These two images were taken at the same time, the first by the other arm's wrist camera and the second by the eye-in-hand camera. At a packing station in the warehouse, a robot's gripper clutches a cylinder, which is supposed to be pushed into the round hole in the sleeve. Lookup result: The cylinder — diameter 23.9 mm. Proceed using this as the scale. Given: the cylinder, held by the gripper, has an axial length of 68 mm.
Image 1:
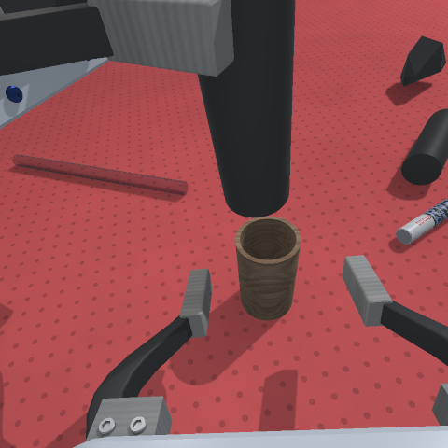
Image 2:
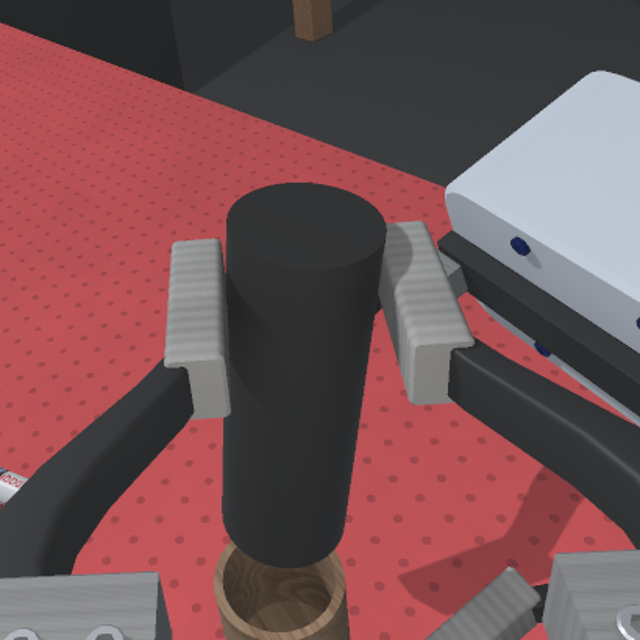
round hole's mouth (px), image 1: (267, 238)
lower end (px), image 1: (256, 192)
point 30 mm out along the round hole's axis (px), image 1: (269, 181)
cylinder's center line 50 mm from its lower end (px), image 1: (242, 44)
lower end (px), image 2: (282, 513)
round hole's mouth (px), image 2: (278, 578)
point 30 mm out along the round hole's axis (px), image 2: (263, 487)
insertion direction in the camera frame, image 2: [0.17, 0.83, 0.53]
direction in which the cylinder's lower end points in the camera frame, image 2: [0.02, 0.84, 0.54]
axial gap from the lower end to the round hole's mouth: 26.3 mm
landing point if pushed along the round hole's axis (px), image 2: (294, 592)
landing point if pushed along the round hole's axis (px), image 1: (257, 240)

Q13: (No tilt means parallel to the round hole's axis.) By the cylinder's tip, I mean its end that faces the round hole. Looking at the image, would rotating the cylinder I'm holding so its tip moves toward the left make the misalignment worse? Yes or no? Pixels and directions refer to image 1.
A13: No

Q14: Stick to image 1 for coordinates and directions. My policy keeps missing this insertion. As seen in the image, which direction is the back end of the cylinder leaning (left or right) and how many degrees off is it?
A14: Left, 3 degrees

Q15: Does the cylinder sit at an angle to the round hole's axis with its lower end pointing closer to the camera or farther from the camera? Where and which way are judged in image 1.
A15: farther

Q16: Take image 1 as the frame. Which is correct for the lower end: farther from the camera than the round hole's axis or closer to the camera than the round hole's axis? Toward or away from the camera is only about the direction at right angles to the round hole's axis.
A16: closer

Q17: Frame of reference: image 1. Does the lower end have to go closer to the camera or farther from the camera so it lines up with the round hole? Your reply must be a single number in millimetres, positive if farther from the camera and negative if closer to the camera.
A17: 1.4

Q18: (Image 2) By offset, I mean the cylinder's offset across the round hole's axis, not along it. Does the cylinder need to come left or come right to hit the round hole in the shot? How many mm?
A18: Left, 2.9 mm

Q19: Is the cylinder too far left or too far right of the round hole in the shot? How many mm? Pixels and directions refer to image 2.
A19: Right, 2.9 mm

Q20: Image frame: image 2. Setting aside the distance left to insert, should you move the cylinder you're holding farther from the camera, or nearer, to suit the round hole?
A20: Farther

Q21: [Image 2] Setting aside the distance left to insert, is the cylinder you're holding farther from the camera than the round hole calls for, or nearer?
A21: Nearer
